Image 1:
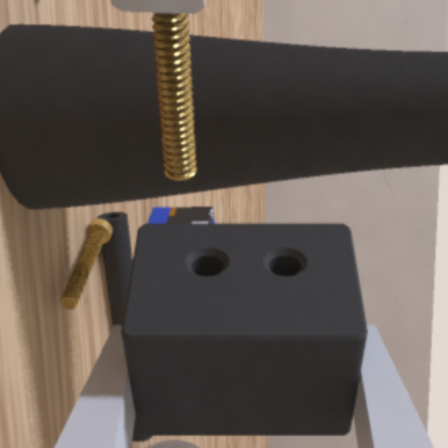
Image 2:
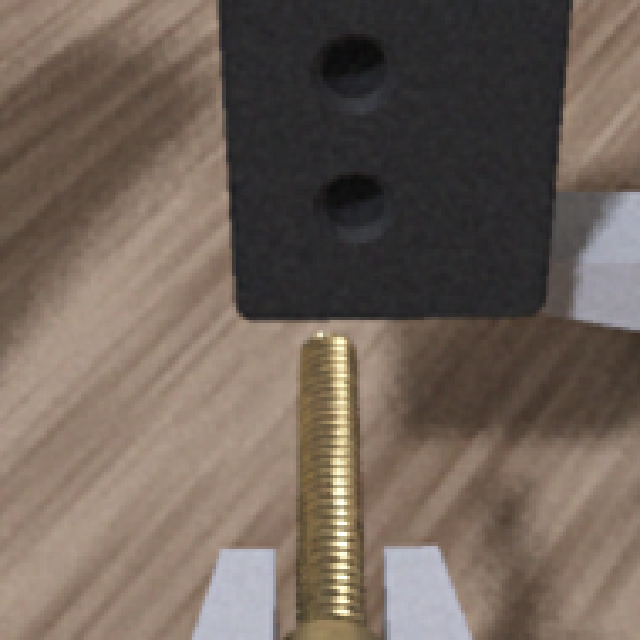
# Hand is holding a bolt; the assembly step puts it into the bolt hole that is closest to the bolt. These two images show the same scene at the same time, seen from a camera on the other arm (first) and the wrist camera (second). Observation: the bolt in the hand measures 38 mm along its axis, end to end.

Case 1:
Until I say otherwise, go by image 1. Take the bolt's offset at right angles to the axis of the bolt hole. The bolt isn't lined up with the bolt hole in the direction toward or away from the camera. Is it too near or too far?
Too far
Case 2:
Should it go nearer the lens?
Yes
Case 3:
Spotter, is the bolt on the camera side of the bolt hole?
No
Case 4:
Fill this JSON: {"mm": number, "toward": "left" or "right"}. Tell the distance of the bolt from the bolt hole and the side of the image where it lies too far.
{"mm": 3.5, "toward": "left"}
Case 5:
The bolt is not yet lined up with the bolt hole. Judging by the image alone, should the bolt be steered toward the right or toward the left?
Toward the right
